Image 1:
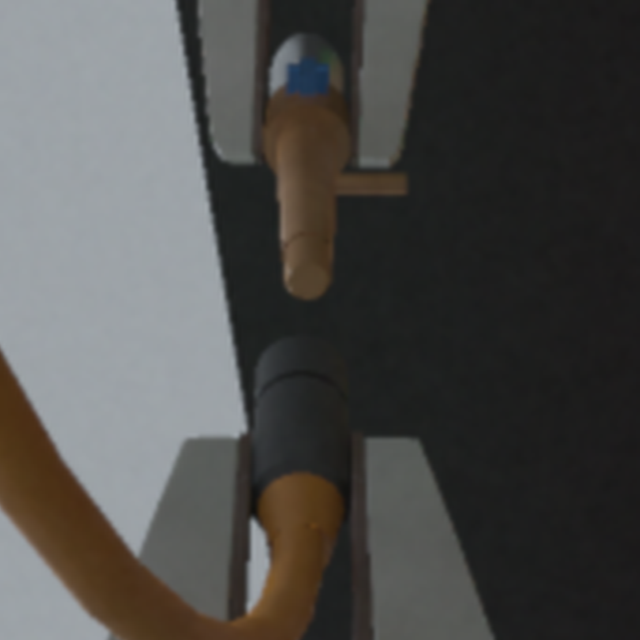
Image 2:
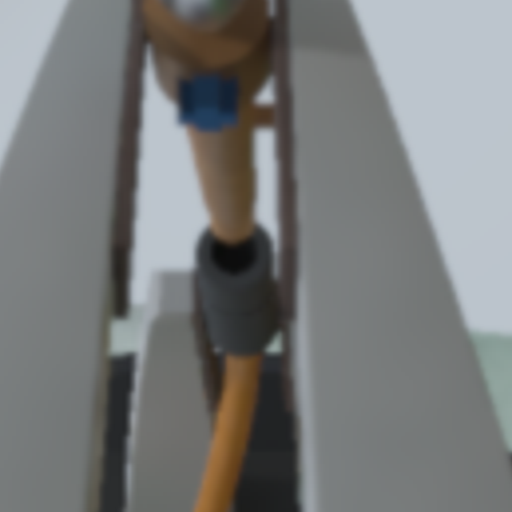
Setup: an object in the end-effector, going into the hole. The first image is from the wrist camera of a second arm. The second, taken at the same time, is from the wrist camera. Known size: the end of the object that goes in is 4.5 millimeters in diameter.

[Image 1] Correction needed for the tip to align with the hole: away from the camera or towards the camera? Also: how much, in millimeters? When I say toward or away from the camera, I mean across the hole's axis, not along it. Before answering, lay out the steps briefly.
Image 1: tip at (307, 281), hole at (301, 374)
Image 2: tip at (233, 221), hole at (234, 251)
Let g be the gap along the axis, d the offset away from image 1's camera, and s the offset to the right in image 1
s ≈ 0.6 mm
In image 1 it looks 9.2 mm out along the axis: 0.47 g - 0.89 d = 9.2
In image 2 it looks 2.8 mm out along the axis: 0.35 g + 0.93 d - 0.13 s = 2.8
Solving: g = 14.9 mm, d = -2.5 mm
Answer: away, 2.5 mm
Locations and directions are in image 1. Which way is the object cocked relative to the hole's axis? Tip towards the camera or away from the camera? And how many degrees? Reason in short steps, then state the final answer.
Tip at (307, 281)
50 mm back along its center line: (307, 105)
If it were straight, that would be at (307, 105)
The difference has a component of 0.0 px away from the camera
At about 7.86 px/mm, that's 0.0 / 7.86 = 0.0 mm
Its back end leans asin(0.0 / 50) = 0° that way
Answer: 0°
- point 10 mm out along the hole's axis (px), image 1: (301, 326)
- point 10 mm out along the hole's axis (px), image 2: (229, 216)
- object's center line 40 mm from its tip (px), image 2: (210, 42)
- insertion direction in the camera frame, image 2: [0.03, 0.47, 0.88]
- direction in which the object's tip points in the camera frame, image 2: [0.03, 0.47, 0.88]
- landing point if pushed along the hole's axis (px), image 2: (239, 274)
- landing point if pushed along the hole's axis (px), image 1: (308, 350)
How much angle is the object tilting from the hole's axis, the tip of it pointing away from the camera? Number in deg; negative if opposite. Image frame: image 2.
0
